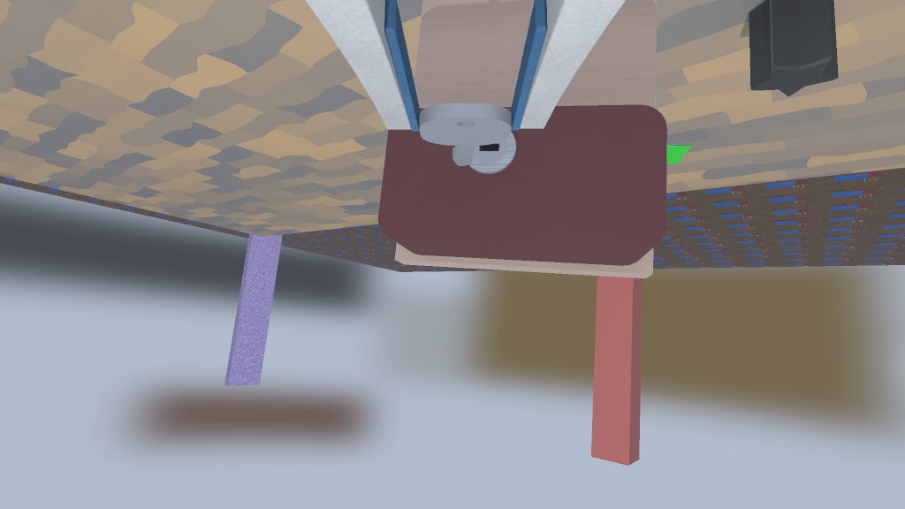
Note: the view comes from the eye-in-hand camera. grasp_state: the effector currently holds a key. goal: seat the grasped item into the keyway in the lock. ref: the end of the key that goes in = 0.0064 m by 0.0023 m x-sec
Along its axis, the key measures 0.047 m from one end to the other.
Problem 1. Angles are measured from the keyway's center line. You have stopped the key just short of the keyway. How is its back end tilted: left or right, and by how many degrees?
Right, 8°
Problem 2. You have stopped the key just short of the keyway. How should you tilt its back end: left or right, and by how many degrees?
Left, 8°
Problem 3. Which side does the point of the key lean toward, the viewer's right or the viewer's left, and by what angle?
The viewer's left, 8°
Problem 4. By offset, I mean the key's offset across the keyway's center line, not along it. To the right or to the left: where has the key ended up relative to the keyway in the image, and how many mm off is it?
To the left, 10.4 mm
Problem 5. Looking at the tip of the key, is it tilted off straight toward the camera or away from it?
Away
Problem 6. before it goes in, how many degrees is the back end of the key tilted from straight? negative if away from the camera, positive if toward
+12°
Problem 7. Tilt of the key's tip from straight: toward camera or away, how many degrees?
Away, 12°
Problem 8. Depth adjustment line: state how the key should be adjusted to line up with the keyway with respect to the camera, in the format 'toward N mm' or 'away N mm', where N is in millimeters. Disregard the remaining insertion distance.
away 5.5 mm
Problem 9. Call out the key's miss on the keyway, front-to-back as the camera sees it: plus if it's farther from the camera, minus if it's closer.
-5.5 mm
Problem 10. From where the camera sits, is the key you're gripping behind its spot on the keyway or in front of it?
In front
